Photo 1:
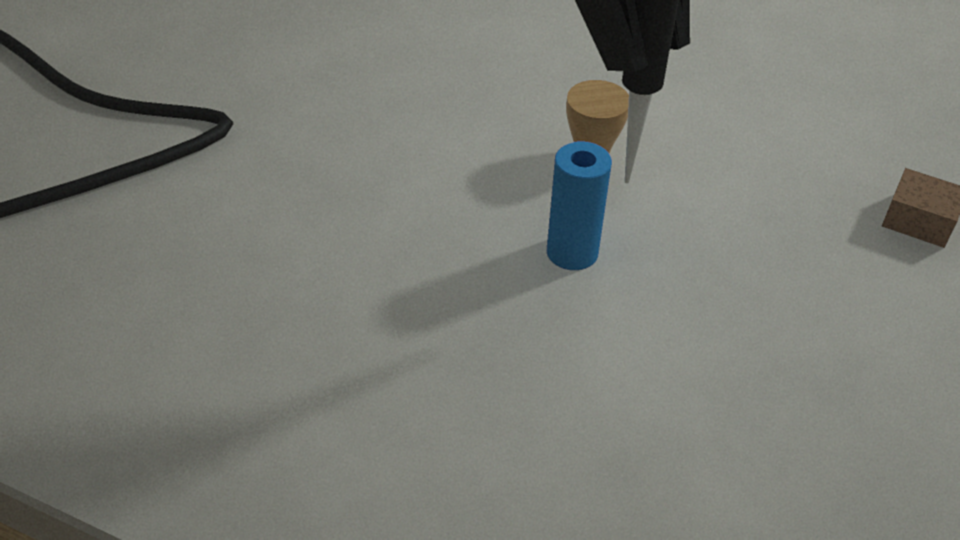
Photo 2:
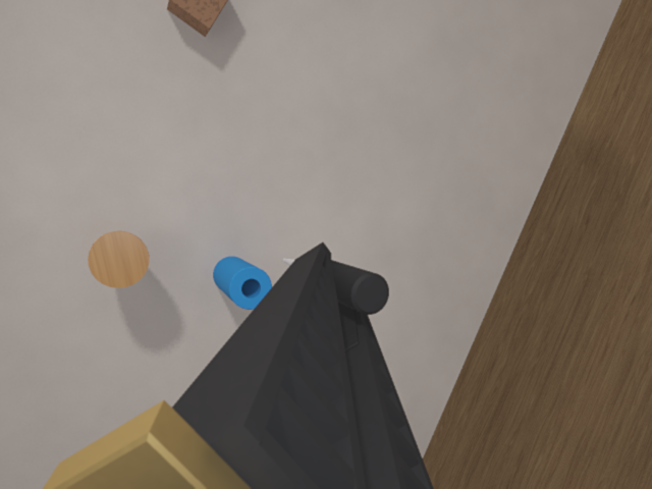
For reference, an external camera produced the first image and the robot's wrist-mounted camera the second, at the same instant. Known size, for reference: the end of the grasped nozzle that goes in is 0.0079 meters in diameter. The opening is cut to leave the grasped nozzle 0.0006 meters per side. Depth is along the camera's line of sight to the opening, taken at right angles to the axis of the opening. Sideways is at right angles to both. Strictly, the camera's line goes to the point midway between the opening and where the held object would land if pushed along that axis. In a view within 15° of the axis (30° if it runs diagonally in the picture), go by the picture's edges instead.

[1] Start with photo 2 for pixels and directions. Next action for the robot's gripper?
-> Move the grasped nozzle 18.7 mm toward the bottom of the picture and 6.9 mm toward the viewer. Then push it straight in.
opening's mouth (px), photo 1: (583,158)
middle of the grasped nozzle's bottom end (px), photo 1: (626,182)
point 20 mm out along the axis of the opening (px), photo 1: (589,112)
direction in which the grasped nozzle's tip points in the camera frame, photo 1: [-0.02, 0.69, 0.72]
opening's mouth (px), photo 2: (251,288)
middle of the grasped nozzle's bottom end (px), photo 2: (284,260)
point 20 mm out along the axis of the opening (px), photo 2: (262,296)
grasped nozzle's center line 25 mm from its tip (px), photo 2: (302,267)
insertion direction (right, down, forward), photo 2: [-0.37, -0.09, 0.93]
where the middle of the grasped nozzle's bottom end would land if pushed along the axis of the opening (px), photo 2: (282,259)
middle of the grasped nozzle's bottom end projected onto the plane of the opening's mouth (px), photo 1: (625,187)

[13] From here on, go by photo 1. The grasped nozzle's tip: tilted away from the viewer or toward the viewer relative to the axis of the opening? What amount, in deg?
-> 0.2 degrees away
